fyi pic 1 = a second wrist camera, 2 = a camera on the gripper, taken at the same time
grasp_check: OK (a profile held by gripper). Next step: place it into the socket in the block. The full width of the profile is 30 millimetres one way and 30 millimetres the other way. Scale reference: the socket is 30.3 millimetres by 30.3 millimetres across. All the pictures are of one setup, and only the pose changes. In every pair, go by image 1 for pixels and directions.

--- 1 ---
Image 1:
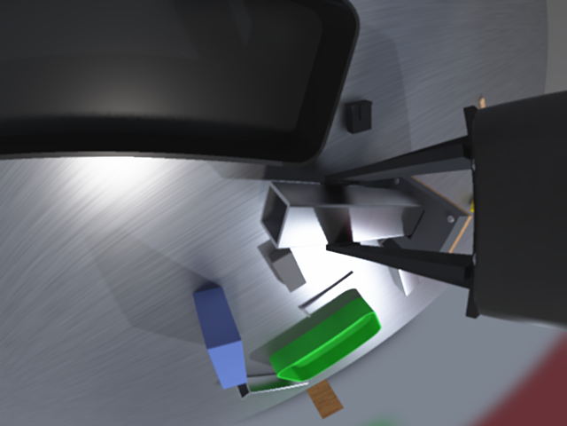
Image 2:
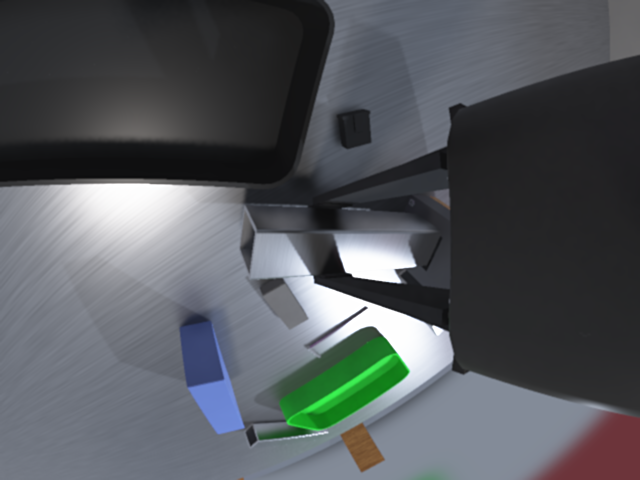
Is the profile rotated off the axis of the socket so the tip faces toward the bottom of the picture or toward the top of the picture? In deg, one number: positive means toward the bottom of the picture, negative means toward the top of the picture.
0
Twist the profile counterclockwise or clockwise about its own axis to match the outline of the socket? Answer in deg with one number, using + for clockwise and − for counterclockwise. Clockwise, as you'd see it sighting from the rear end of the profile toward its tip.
1
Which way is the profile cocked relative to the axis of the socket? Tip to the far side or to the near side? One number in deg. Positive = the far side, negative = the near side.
0
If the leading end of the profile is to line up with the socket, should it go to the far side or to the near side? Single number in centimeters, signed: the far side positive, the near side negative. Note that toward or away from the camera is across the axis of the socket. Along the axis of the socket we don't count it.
0.4
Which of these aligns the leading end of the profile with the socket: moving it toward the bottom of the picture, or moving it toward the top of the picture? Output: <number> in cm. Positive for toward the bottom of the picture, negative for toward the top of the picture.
0.4
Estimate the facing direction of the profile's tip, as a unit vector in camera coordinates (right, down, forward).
[0.88, -0.01, 0.47]

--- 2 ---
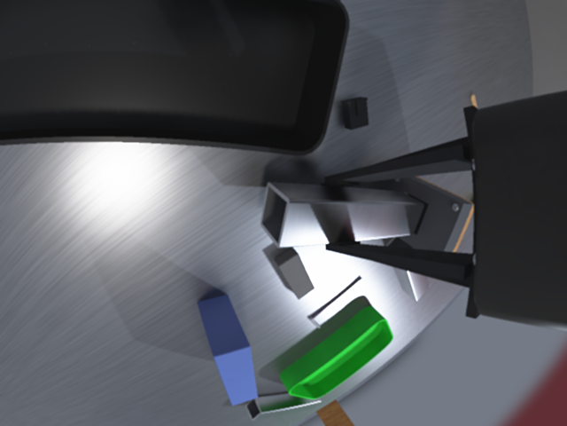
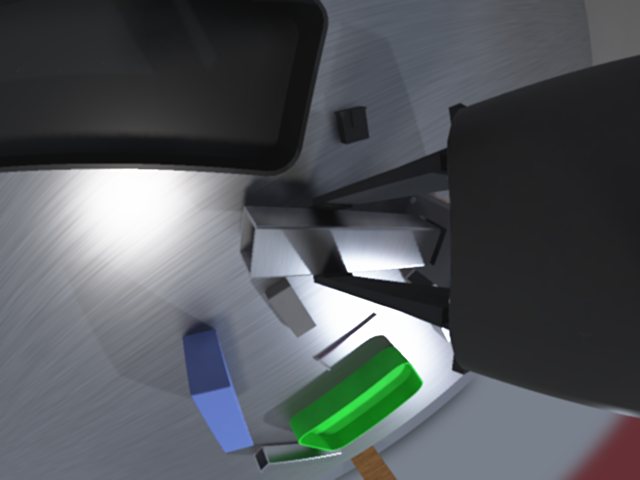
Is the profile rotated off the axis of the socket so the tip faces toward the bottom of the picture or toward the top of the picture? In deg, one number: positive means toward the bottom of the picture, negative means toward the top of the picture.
0
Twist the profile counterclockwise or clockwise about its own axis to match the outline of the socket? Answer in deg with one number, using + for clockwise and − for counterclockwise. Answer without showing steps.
0
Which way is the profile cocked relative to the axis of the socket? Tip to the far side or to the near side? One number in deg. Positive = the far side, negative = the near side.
0
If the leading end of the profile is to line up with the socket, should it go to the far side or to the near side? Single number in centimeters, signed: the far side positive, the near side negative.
0.0
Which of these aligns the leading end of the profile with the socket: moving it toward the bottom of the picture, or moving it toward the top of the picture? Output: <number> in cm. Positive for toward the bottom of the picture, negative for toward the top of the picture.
0.0
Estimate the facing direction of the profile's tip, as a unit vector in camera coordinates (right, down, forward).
[0.88, -0.01, 0.47]

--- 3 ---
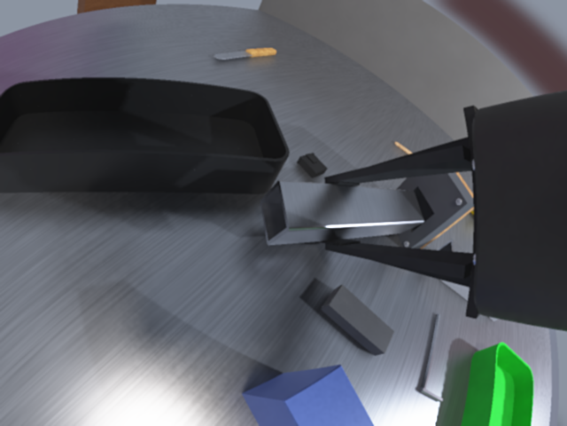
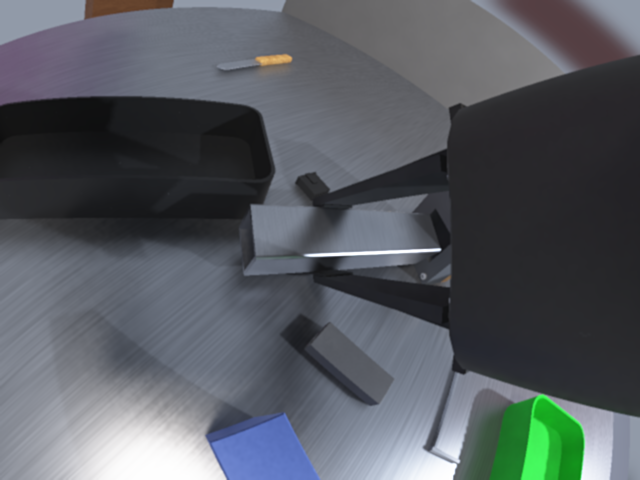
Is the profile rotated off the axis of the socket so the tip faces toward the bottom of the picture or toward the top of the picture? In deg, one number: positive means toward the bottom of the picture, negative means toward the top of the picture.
0
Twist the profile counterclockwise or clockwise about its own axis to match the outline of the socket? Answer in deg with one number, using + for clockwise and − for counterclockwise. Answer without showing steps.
-13
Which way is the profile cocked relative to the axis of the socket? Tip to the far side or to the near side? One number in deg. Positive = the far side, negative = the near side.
0
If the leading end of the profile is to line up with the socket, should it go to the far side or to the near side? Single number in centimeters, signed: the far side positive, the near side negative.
-0.3
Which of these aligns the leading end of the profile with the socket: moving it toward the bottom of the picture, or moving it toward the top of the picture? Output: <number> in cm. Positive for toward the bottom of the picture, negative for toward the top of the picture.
-0.3
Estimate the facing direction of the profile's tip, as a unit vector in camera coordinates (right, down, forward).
[0.88, -0.01, 0.47]

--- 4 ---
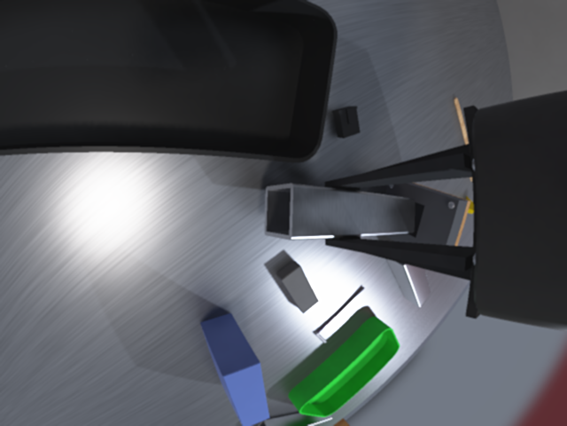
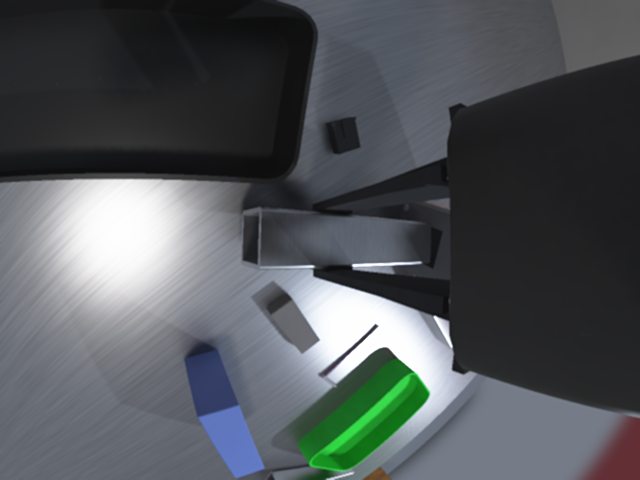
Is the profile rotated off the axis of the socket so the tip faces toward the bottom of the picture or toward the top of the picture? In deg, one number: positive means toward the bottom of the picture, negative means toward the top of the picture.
3
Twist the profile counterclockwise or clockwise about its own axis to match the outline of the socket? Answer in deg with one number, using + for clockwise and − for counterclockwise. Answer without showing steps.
17
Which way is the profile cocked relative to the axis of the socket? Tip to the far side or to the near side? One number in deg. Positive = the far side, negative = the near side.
3
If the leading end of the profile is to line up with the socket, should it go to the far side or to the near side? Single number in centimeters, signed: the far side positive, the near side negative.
-0.3
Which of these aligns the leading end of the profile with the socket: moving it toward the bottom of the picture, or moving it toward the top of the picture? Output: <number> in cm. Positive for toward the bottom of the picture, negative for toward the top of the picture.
0.1
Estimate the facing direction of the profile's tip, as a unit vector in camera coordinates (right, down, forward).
[0.84, 0.02, 0.54]

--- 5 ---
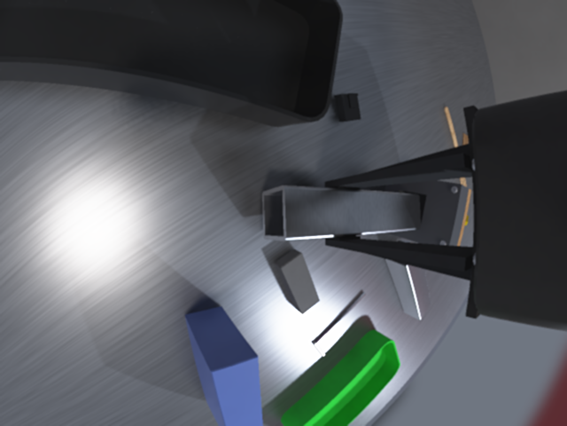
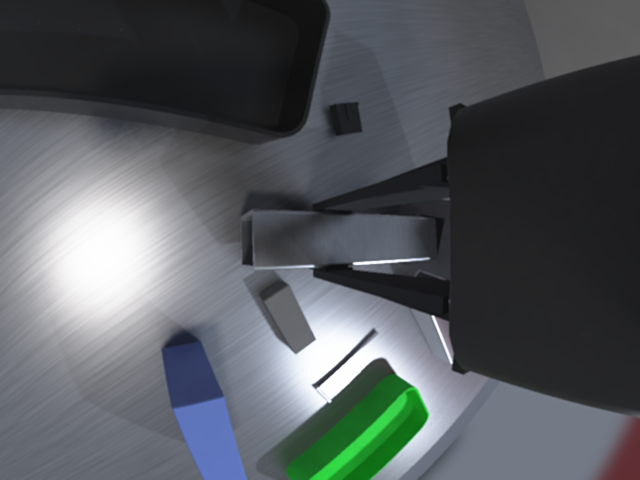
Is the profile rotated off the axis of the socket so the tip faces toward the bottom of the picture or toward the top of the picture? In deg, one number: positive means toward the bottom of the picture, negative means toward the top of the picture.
-6
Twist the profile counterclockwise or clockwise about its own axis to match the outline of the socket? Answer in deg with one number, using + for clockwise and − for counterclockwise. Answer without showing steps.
14
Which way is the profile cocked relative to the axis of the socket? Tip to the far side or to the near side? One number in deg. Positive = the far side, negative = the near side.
-5
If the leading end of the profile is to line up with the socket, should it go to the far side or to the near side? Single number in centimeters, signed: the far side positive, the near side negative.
-0.1
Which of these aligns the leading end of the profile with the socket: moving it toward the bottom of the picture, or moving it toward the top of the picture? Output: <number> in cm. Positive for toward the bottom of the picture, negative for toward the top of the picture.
-0.4
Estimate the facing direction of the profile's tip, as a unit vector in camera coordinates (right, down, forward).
[0.88, -0.01, 0.47]

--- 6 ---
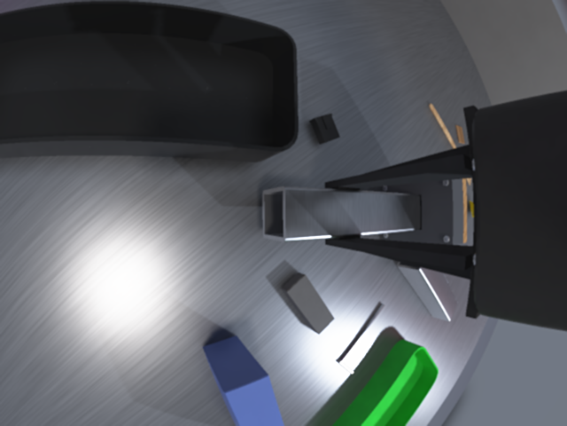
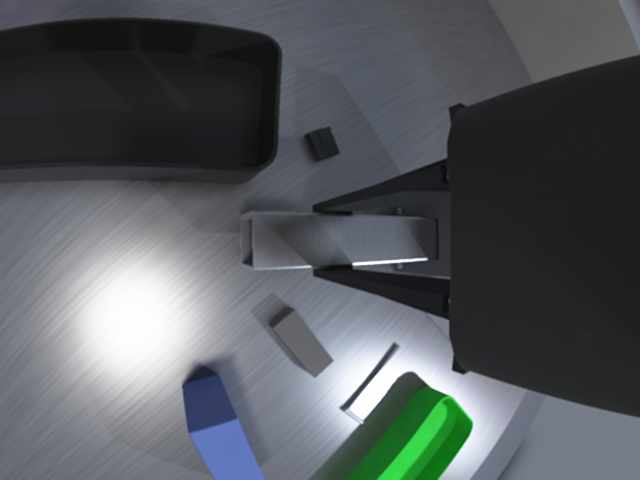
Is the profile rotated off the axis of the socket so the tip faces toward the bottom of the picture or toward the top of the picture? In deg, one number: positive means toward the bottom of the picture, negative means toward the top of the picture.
0
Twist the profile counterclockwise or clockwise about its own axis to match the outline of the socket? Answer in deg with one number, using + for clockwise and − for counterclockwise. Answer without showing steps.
0
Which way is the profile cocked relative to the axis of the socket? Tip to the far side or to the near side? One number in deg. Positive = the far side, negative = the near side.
0
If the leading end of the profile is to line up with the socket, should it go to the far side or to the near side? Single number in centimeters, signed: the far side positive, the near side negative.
0.0
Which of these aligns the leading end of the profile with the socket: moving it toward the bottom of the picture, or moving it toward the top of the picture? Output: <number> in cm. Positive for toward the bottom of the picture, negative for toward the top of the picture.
0.0
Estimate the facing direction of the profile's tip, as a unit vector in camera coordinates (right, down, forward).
[0.88, -0.01, 0.47]
